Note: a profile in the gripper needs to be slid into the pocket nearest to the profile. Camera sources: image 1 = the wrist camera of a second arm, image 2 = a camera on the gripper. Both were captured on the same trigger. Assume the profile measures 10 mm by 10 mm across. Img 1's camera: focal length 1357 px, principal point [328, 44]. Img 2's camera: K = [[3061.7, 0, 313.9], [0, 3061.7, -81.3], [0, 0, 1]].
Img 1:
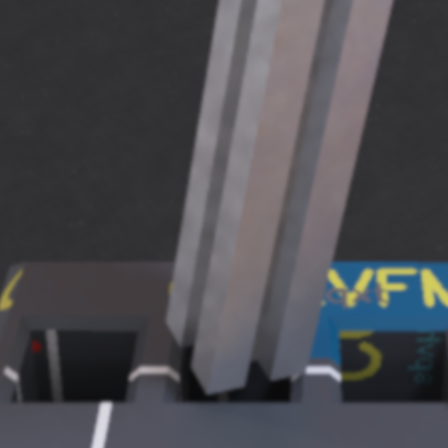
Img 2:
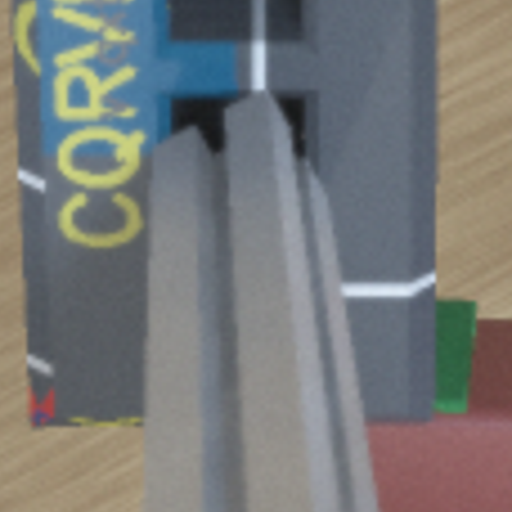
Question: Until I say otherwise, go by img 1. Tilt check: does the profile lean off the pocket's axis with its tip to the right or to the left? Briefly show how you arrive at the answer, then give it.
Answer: Tip at [235, 346]
30 mm back along its center line: [290, 71]
If it were straight, that would be at [227, 60]
The difference has a component of 61.7 px to the right
At about 12.0 px/mm, that's 61.7 / 12.0 = 5.1 mm
Its back end leans asin(5.1 / 30) = 10° that way, so its tip points to the left
Final answer: Left
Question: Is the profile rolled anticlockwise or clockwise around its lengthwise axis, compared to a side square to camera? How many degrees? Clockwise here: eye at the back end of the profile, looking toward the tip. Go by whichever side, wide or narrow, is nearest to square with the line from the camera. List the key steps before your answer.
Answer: Across its tip, its midline runs from [185, 356] to [282, 337]
Square to the camera, that would run from [182, 336] to [287, 357]
So it's rolled about 32° anticlockwise
Final answer: 32° anticlockwise
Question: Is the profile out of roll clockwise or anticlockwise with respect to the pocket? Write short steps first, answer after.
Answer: Across its tip, its midline runs from [185, 356] to [282, 337]
Matched to the pocket, that would run from [182, 339] to [288, 354]
So it's rolled about 27° anticlockwise
Final answer: Anticlockwise
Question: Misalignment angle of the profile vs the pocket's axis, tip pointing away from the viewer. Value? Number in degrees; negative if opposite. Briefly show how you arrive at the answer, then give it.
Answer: If it were straight, the profile would be seen about 51° from end-on
It's seen about 49° from end-on
Its back end leans 51 - 49 = 2° toward the viewer, so its tip points away from the viewer
Final answer: +2
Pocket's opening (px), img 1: [236, 357]
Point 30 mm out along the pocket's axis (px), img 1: [228, 74]
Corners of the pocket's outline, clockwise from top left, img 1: [185, 322], [292, 322], [290, 395], [175, 395]
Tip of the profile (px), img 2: [240, 172]
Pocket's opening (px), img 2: [238, 163]
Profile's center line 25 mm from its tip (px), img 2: [247, 274]
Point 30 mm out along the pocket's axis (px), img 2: [233, 358]
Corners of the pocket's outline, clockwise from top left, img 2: [169, 103], [304, 102], [305, 222], [172, 224]
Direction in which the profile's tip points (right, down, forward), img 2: [-0.04, -0.20, 0.98]
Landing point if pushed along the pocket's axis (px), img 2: [240, 164]
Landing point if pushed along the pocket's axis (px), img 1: [235, 358]
